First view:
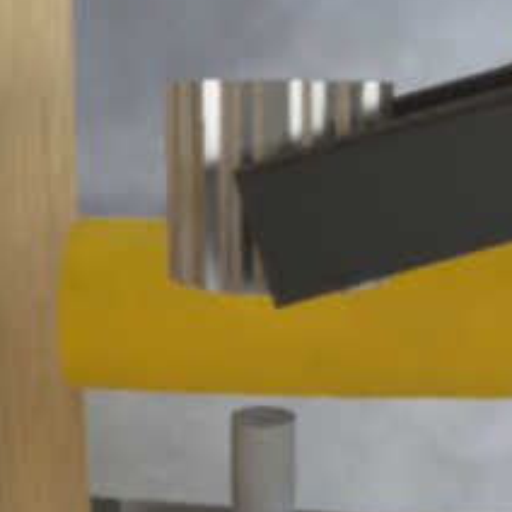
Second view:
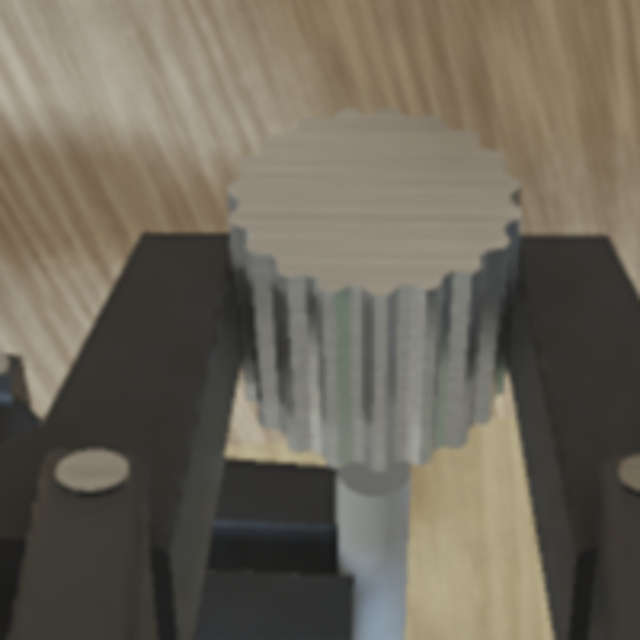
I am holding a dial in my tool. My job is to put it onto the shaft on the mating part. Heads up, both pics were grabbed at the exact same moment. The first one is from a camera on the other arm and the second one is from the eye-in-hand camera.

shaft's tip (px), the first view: [263, 416]
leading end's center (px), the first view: [279, 273]
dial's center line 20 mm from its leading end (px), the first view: [279, 96]
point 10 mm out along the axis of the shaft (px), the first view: [263, 333]
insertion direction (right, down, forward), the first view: [0.00, 0.94, 0.34]
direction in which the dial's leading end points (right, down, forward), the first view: [0.00, 0.94, 0.34]
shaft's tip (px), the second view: [374, 468]
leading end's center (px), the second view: [373, 370]
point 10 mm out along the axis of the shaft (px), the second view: [374, 404]
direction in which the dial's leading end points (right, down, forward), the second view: [-0.01, 0.82, 0.58]
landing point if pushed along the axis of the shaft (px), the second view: [373, 481]
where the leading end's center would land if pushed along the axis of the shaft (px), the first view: [278, 416]

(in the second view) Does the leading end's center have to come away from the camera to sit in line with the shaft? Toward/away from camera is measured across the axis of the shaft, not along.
yes

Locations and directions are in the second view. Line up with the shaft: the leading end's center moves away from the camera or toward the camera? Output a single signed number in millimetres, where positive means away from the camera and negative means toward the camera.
1.8

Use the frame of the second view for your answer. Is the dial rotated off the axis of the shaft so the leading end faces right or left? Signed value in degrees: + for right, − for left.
0

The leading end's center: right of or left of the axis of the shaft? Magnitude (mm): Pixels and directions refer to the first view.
right, 1.8 mm
